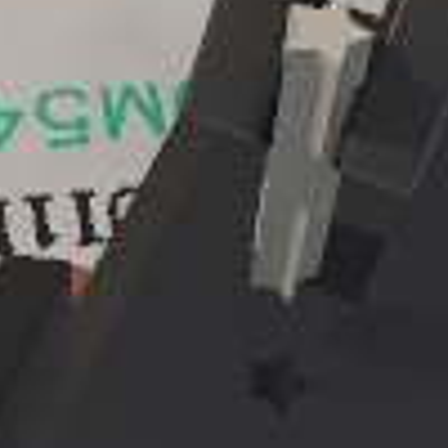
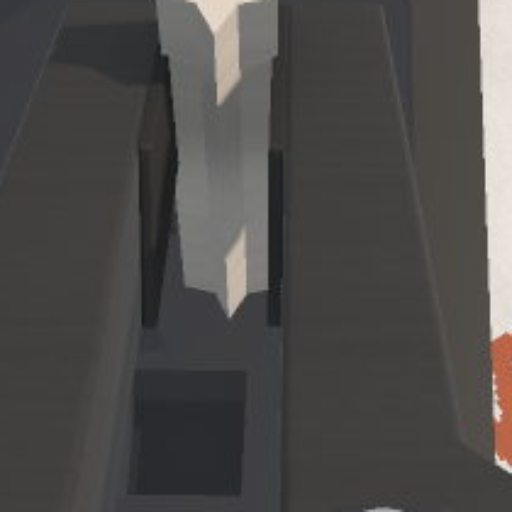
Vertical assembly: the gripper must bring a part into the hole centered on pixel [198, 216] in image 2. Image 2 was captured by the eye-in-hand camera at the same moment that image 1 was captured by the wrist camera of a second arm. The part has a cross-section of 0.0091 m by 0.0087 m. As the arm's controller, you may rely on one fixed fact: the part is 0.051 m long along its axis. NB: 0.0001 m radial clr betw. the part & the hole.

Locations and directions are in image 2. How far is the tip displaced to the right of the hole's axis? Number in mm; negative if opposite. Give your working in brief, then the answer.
Tip at [232, 272], hole at [198, 216]
Gap along the axis ≈ 10.9 mm
Pushed straight in, it lands at [233, 308]
Its miss has a component of 30.3 px to the right
Scale that way ≈ 9.53 px/mm
Offset = 30.3 / 9.53 = 3.2 mm
Answer: 3.2
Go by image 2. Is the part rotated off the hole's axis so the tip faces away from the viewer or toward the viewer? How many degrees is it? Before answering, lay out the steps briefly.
Tip at [232, 272]
30 mm back along its center line: [225, 121]
If it were straight, that would be at [229, 151]
The difference has a component of 30.7 px away from the viewer
At about 11.06 px/mm, that's 30.7 / 11.06 = 2.8 mm
Its tail end leans asin(2.8 / 30) = 5° that way, so its tip points toward the viewer
Answer: Toward, 5°
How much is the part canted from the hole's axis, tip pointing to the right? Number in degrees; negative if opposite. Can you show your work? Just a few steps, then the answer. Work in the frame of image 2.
Tip at [232, 272]
30 mm back along its center line: [225, 121]
If it were straight, that would be at [229, 151]
The difference has a component of 2.3 px to the left
At about 11.95 px/mm, that's 2.3 / 11.95 = 0.2 mm
Its tail end leans asin(0.2 / 30) = 0° that way
Answer: 0
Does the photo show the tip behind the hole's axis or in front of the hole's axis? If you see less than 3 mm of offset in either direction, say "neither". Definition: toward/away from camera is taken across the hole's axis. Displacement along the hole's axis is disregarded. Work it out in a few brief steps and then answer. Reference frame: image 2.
Image 2: tip at [232, 272], hole at [198, 216]
Image 1: tip at [281, 269], hole at [275, 382]
Let g be the gap along the axis, d the offset away from image 2's camera, and s the offset to the right in image 2
s ≈ 3.2 mm
In image 2 it looks -5.7 mm out along the axis: 0.36 g + 0.93 d - 0.02 s = -5.7
In image 1 it looks 14.5 mm out along the axis: 0.5 g - 0.86 d + 0.06 s = 14.5
Solving: g = 10.9 mm, d = -10.3 mm
Answer: In front
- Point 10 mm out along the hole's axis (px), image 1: [284, 344]
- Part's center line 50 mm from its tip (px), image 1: [325, 38]
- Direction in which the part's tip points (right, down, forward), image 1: [-0.07, 0.48, 0.87]
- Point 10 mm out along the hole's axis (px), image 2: [195, 180]
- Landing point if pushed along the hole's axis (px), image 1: [272, 313]
